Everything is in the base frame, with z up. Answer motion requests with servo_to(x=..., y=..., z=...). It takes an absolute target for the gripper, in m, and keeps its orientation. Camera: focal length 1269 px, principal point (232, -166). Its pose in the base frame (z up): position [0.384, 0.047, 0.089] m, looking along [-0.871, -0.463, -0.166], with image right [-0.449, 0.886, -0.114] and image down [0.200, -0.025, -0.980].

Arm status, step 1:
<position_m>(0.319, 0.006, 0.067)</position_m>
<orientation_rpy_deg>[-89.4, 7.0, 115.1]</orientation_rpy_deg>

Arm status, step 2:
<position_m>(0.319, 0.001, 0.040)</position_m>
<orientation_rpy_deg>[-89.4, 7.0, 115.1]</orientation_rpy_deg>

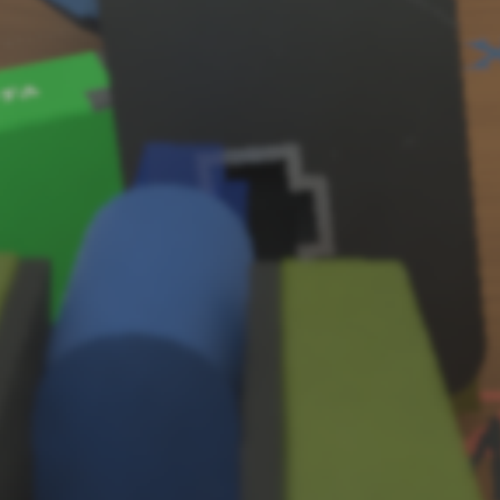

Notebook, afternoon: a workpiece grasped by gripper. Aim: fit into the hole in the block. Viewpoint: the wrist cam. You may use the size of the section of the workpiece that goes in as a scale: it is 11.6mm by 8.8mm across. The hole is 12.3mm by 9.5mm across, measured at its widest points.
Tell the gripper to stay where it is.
servo_to(x=0.319, y=0.001, z=0.040)

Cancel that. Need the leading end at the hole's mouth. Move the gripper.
servo_to(x=0.311, y=0.003, z=0.035)

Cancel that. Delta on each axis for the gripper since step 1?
(0.000, -0.005, -0.027)

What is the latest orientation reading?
[-89.4, 7.0, 115.1]
